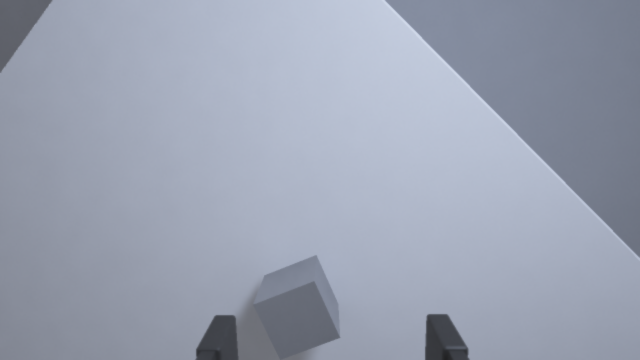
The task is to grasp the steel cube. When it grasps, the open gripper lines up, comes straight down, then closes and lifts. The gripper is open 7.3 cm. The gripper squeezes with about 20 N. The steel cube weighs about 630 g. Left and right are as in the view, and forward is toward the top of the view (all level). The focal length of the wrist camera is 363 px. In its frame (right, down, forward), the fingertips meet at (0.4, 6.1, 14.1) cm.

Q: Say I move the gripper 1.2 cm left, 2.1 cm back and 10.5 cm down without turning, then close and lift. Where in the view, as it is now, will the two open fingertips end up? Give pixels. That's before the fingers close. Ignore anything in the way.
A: (258, 272) and (365, 271)

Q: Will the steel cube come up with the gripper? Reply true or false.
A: false

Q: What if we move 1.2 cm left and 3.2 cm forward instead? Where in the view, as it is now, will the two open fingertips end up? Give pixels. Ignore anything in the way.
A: (202, 260) and (397, 259)

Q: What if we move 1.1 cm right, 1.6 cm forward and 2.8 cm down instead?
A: (274, 270) and (434, 269)
